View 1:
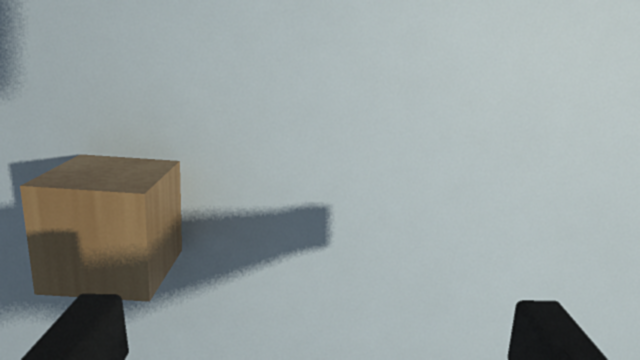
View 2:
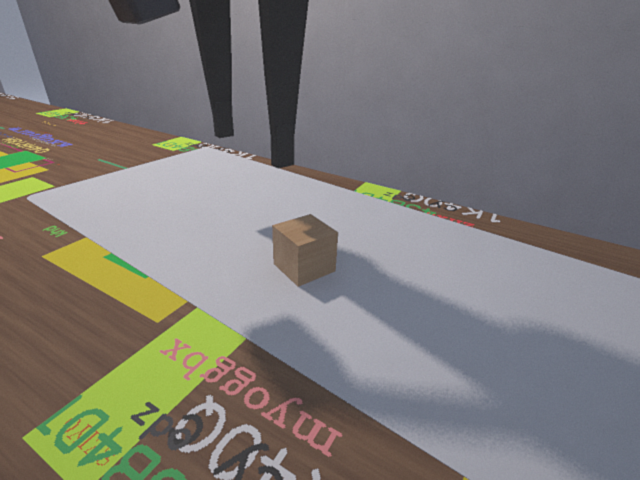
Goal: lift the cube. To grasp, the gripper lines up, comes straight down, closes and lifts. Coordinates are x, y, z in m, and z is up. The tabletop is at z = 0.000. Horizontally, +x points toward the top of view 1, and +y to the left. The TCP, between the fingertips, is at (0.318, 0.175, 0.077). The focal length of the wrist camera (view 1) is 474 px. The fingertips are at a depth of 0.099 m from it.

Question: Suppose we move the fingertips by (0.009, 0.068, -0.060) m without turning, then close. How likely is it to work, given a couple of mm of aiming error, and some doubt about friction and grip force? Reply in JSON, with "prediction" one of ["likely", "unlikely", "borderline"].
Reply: {"prediction": "likely"}

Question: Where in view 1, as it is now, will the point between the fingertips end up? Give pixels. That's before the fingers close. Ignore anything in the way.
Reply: (109, 192)
